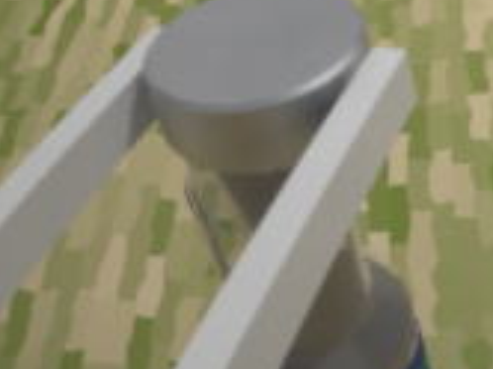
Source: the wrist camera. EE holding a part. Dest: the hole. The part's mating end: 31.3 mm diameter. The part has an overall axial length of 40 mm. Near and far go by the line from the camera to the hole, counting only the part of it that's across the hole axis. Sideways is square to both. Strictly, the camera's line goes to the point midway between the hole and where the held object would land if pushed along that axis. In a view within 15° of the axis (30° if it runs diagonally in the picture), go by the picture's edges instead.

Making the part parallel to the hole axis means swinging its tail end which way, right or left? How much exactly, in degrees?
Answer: right, 2 degrees
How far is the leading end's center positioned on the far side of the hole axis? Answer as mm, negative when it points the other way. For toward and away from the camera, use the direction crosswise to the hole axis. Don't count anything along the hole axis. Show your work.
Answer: Leading end at (303, 206), hole at (262, 176)
Gap along the axis ≈ 2.2 mm
Pushed straight in, it lands at (305, 213)
Its miss has a component of 46.7 px to the near side
Scale that way ≈ 3.55 px/mm
Offset = 46.7 / 3.55 = 13.2 mm
=> -13.2
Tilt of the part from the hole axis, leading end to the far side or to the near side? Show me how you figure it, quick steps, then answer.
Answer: Leading end at (303, 206)
30 mm back along its center line: (264, 84)
If it were straight, that would be at (275, 99)
The difference has a component of 18.4 px to the far side
At about 3.62 px/mm, that's 18.4 / 3.62 = 5.1 mm
Its tail end leans asin(5.1 / 30) = 10° that way, so its leading end points to the near side
=> near side
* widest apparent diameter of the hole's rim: 144 px
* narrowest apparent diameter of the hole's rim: 109 px
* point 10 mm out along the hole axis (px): (252, 143)
